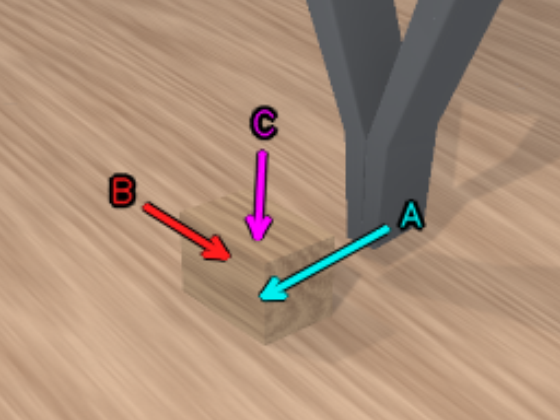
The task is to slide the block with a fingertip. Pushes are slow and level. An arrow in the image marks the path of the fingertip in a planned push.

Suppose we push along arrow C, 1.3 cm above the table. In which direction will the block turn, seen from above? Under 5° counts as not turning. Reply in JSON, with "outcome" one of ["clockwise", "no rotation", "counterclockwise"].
{"outcome": "counterclockwise"}
